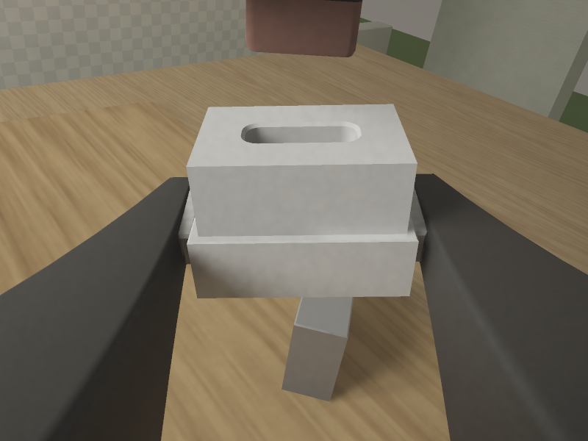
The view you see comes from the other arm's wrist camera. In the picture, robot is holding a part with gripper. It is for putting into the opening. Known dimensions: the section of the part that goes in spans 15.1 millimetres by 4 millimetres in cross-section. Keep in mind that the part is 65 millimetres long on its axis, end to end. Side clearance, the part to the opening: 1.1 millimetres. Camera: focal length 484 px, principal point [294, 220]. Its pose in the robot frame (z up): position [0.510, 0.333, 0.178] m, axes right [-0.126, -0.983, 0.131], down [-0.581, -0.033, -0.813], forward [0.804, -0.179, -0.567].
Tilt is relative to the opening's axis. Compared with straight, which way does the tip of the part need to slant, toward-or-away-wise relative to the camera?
Toward the camera
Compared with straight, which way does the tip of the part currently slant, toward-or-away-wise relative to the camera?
Away from the camera
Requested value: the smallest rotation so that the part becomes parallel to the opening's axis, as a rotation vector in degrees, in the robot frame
[-4, 4, -1]
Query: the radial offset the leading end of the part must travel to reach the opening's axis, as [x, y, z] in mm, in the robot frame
[-0.7, 0.2, 0.0]
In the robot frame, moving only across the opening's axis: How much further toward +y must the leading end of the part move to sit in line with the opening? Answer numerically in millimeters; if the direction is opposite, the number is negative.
0.2
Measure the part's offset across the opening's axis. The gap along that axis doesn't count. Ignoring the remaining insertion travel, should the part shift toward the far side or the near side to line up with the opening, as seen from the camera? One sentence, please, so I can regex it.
It should shift toward the near side.
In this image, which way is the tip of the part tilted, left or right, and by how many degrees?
Left, 4.5 degrees
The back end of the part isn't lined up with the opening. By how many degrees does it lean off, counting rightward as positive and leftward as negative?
+4.5°
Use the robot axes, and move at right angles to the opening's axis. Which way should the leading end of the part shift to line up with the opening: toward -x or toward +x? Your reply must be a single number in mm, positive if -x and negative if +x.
0.7
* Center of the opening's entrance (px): [300, 132]
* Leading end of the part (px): [300, 49]
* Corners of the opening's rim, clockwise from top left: [246, 124], [355, 122], [359, 140], [243, 142]
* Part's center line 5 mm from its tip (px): [303, 12]
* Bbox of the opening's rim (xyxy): [243, 122, 359, 142]
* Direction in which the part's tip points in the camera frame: [-0.06, 0.77, 0.64]
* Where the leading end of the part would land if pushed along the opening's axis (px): [301, 129]
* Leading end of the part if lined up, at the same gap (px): [299, 51]
